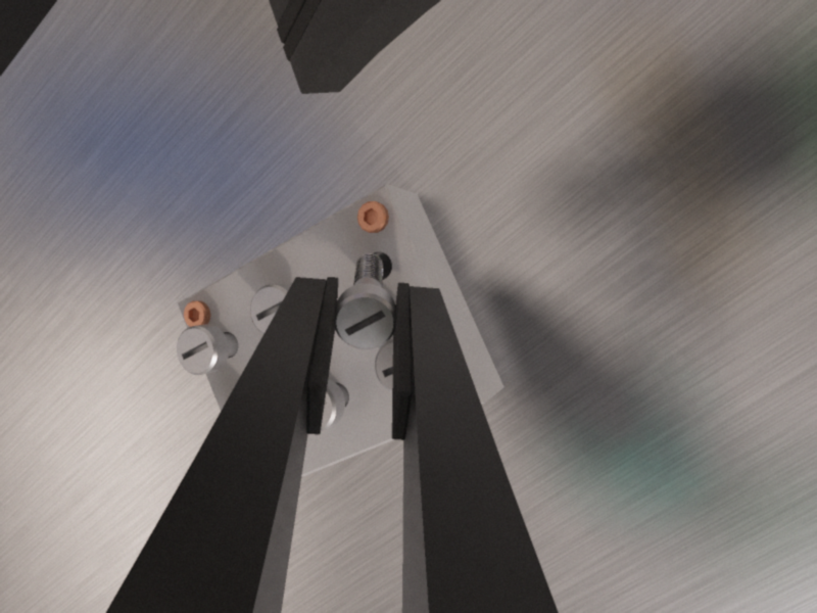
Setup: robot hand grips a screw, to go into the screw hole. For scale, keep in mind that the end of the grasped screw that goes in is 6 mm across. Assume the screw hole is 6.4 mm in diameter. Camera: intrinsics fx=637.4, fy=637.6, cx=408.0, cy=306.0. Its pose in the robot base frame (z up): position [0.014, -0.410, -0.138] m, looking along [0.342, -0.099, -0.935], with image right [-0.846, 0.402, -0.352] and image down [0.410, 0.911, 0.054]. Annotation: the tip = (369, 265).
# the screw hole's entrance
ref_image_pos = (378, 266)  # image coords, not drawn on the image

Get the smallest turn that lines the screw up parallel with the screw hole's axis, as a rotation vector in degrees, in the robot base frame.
[29, 10, 0]
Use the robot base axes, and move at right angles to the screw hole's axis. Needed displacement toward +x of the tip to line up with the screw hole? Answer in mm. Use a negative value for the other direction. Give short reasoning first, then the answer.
Move toward the bottom of the picture ≈ 0.2 mm, along [0.44, 0.90, 0.00]
Move away from the viewer ≈ -1.6 mm, along [0.90, -0.44, 0.00]
x: 0.2 × 0.44 + -1.6 × 0.9 = -1.4 mm
=> -1.4
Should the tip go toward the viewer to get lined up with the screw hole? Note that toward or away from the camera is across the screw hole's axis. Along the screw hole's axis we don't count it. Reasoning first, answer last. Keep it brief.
Tip at (369, 265), screw hole at (378, 266)
Gap along the axis ≈ 1.5 mm
Pushed straight in, it lands at (372, 265)
Its miss has a component of 6.5 px away from the viewer
Scale that way ≈ 4.13 px/mm
Offset = 6.5 / 4.13 = 1.6 mm
=> Yes
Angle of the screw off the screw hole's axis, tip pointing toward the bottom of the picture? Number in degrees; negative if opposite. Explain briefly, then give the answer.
Tip at (369, 265)
20 mm back along its center line: (366, 303)
If it were straight, that would be at (326, 264)
The difference has a component of 37.9 px toward the bottom of the picture
At about 5.23 px/mm, that's 37.9 / 5.23 = 7.2 mm
Its back end leans asin(7.2 / 20) = 21° that way, so its tip points toward the top of the picture
=> -21
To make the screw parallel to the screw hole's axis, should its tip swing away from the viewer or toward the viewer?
Toward
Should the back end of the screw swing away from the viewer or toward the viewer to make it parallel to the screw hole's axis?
Away
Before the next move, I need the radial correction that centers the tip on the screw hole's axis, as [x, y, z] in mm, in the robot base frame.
[-1.3, 0.9, 0.0]
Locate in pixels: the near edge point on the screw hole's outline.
(392, 266)
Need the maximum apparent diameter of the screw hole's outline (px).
29
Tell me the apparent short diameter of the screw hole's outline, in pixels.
26
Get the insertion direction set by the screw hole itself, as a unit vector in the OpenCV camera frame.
[0.35, -0.05, 0.93]
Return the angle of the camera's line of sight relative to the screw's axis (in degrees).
21
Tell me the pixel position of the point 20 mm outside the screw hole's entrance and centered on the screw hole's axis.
(337, 265)
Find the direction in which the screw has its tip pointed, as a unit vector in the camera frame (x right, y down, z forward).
[-0.03, -0.42, 0.91]
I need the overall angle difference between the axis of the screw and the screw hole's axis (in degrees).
31
